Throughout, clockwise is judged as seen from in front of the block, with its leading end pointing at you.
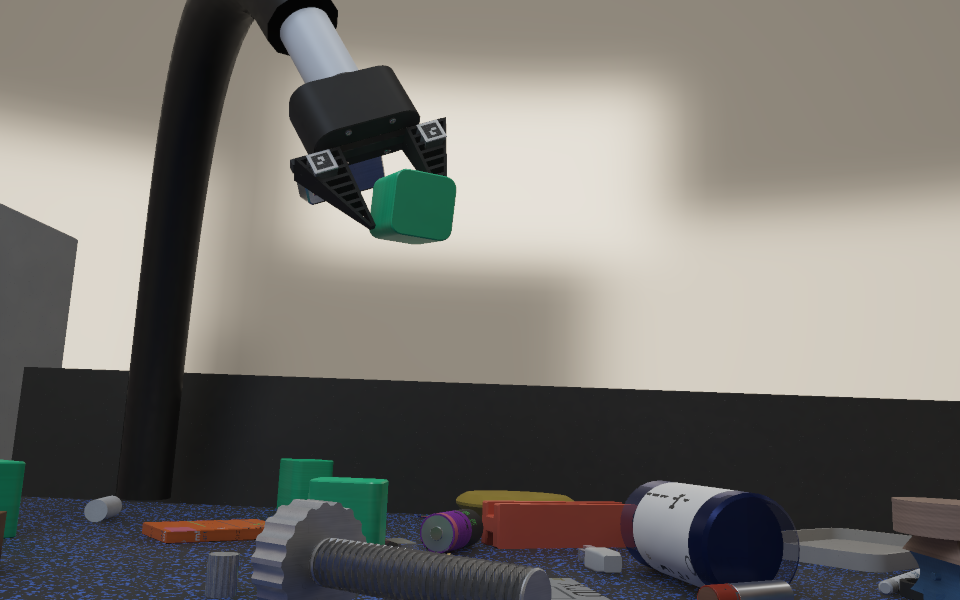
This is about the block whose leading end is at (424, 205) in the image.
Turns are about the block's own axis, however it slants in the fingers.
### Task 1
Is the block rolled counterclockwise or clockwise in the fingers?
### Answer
Clockwise
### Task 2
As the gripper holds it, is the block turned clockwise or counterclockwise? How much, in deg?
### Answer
26 degrees clockwise
